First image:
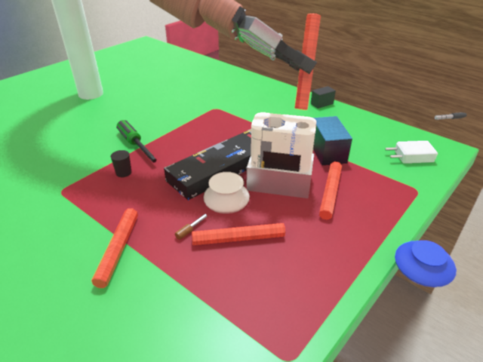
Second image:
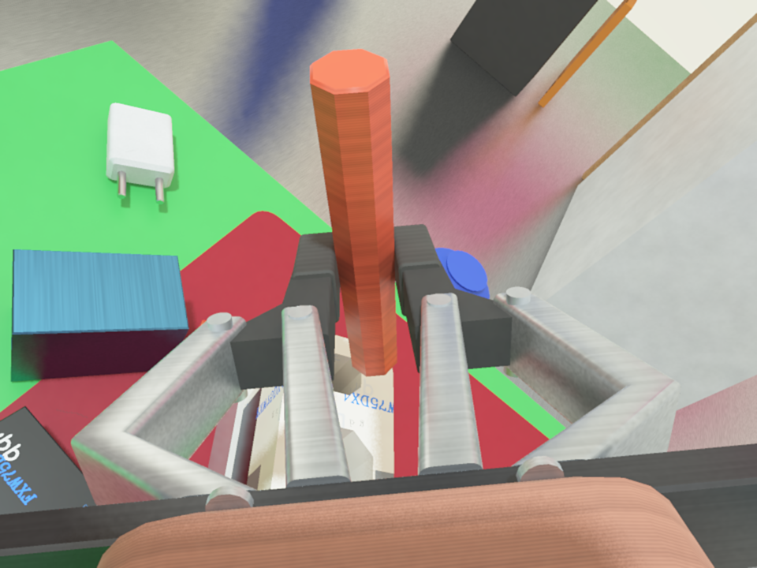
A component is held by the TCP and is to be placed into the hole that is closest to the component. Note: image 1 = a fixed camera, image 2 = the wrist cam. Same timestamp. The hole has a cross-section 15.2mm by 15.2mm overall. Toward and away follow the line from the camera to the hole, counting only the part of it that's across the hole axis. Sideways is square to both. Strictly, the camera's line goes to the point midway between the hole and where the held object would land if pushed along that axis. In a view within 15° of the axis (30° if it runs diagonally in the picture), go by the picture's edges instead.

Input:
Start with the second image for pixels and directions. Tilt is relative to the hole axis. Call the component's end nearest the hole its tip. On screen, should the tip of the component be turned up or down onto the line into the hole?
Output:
up
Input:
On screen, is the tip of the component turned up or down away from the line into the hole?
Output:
down
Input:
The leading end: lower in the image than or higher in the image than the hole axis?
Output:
Lower
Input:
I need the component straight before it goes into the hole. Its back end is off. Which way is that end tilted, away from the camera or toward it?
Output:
Toward the camera.
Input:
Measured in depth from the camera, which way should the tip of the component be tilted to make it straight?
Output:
Toward the camera
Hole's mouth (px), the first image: [302, 125]
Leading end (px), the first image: [300, 109]
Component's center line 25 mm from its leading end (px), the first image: [304, 86]
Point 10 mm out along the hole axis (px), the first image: [303, 117]
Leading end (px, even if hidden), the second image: [374, 357]
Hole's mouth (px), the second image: [342, 374]
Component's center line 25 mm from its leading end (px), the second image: [370, 311]
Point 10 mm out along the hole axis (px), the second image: [354, 361]
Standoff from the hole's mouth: 21 mm
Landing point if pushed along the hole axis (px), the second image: [346, 384]
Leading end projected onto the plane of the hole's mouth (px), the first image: [299, 125]
